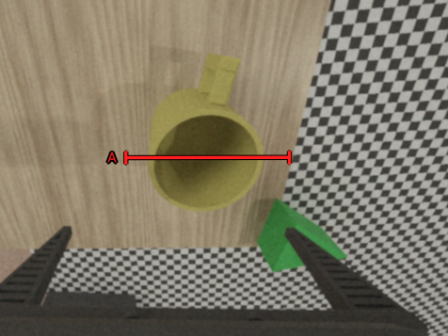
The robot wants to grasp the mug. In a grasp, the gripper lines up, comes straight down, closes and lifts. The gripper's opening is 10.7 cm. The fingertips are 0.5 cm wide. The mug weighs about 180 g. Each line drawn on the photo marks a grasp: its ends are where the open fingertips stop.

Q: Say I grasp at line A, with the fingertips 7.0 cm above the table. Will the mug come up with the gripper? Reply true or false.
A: true
